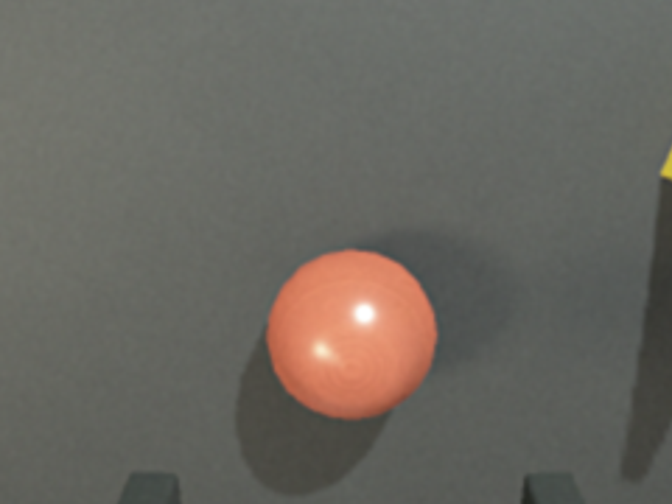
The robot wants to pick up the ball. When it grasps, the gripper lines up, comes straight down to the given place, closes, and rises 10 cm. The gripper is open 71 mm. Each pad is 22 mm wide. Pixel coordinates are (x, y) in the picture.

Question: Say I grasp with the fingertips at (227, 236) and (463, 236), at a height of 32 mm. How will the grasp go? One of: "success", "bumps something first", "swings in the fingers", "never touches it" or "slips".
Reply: slips
